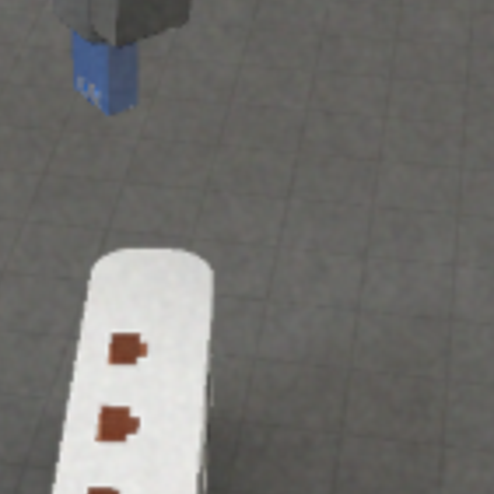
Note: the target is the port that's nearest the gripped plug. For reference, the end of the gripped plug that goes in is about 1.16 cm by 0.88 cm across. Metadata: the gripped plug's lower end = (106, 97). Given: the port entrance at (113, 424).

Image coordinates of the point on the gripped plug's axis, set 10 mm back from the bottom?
(104, 46)
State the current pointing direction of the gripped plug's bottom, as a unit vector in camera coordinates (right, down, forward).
[0.01, 0.67, 0.74]
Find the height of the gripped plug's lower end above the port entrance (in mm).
81.2 mm
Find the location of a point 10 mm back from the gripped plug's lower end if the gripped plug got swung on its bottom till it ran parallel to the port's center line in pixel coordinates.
(104, 46)
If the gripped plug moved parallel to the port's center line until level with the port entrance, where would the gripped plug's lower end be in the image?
(116, 426)
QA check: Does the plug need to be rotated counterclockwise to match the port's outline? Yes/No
No
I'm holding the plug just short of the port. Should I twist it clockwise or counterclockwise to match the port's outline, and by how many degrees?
Clockwise, 38 degrees.
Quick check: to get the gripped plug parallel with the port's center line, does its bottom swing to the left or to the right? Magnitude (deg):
0°
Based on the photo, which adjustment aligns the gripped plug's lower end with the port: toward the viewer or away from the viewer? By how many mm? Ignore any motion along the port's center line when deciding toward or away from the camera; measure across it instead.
Away, 0.9 mm
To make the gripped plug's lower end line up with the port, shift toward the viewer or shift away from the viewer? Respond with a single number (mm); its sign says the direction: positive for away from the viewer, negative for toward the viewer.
+0.9
